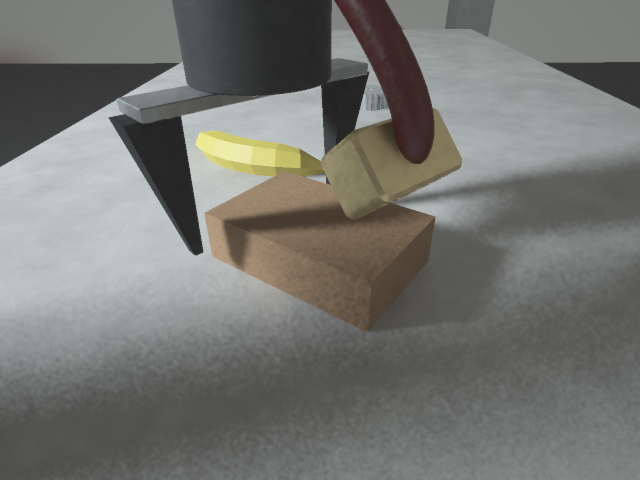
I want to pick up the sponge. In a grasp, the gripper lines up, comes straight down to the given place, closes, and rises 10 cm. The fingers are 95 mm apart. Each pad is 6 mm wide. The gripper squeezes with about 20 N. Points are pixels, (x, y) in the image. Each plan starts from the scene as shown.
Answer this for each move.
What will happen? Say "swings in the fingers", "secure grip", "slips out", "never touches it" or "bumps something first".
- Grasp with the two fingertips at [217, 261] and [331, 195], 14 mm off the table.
secure grip
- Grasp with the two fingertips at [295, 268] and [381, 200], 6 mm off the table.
bumps something first
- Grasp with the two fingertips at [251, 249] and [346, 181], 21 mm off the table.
secure grip
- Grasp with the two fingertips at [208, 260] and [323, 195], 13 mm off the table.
secure grip
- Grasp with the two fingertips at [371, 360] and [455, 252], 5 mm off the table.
never touches it
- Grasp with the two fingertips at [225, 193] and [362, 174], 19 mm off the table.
slips out
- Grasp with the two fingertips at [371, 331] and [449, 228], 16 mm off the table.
never touches it
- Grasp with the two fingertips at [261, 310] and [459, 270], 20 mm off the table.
slips out
